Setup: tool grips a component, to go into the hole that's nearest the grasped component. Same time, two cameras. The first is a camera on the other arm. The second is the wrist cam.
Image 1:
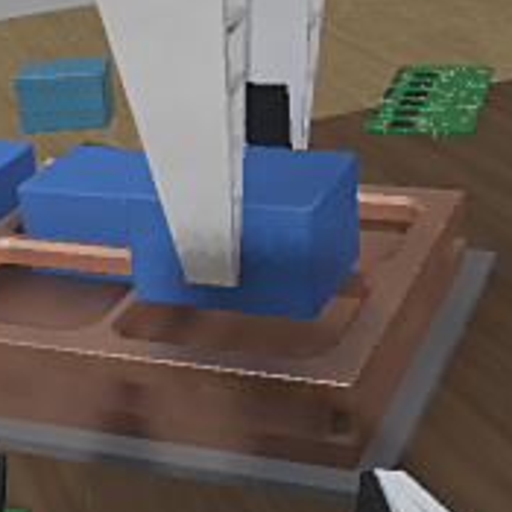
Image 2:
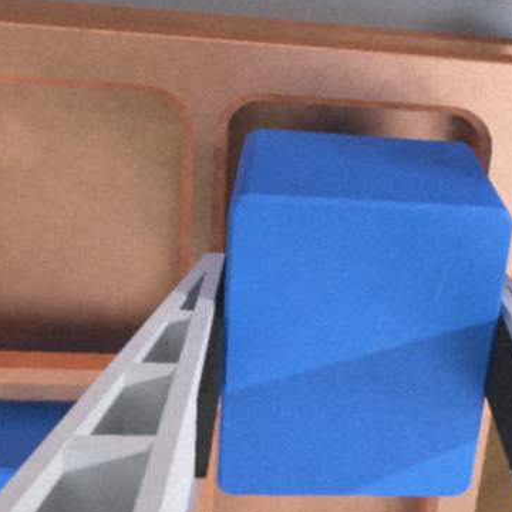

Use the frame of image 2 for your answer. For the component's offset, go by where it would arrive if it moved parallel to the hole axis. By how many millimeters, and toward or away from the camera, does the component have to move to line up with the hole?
2 mm away from the camera.

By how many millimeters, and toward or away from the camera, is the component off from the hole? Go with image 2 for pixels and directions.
2 mm toward the camera.

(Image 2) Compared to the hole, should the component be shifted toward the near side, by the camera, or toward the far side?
Toward the far side, 2 mm.
